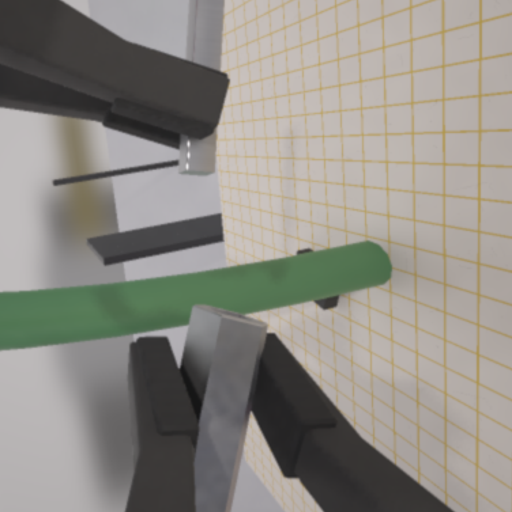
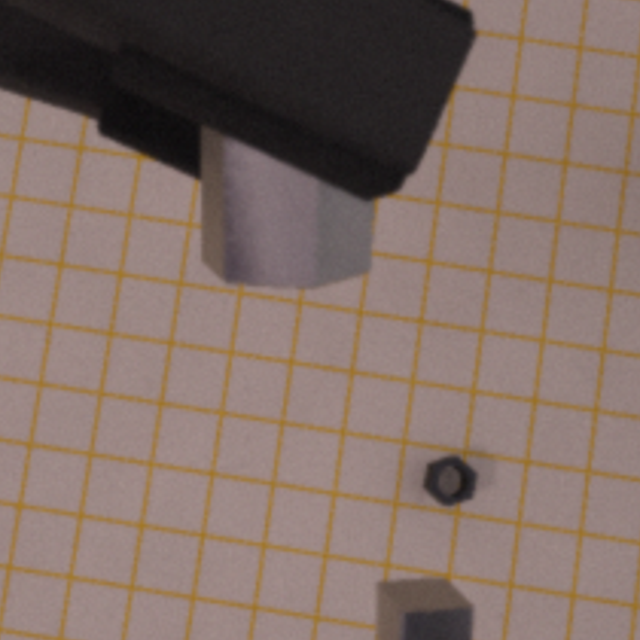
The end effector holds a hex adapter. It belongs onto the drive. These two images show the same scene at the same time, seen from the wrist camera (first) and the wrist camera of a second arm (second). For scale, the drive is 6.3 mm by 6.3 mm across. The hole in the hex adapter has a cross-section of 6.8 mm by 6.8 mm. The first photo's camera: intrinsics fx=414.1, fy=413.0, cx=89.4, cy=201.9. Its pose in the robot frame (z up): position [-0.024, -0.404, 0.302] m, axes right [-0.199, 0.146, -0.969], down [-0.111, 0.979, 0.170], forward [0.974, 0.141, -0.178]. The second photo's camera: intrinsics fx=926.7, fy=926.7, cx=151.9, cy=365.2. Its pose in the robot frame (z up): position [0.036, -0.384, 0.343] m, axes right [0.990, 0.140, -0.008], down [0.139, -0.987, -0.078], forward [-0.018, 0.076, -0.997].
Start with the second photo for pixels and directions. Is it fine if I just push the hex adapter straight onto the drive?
Not yet. Swing the hex adapter's back end 2.2° to the left and 9.1° away from the viewer, pivoting on its leading end. Roll it 4.8° clockwise, as seen from its back end. Move the hex adapter 12 mm to the right and 1 mm toward the viewer. Then push it straight on.
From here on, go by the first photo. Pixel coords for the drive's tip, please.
[196, 173]
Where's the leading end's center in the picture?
[230, 313]
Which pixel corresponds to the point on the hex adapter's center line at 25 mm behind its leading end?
[202, 449]
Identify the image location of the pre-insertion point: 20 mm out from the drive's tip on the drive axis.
[190, 265]
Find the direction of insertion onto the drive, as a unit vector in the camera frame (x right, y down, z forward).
[0.08, -0.99, 0.07]
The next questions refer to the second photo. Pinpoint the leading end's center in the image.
[283, 269]
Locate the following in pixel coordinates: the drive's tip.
[424, 593]
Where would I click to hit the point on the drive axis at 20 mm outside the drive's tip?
[430, 364]
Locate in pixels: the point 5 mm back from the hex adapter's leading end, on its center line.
[285, 210]
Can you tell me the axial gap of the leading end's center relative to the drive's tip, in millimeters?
28 mm
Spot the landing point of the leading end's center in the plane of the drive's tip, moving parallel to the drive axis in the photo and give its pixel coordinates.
[284, 580]
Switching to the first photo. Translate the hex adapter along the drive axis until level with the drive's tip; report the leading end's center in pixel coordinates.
[238, 167]
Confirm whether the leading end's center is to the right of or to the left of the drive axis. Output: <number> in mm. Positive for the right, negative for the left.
8
